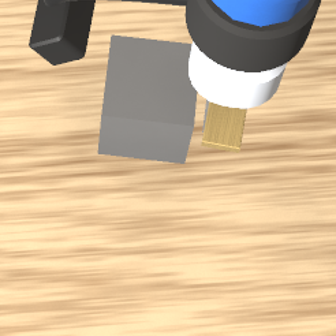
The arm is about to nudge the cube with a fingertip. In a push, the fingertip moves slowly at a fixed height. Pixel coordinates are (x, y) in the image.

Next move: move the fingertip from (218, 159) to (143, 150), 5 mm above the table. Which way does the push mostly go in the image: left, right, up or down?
left

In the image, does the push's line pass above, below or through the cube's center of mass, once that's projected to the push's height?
Below it

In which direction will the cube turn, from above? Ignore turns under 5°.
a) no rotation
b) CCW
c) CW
c
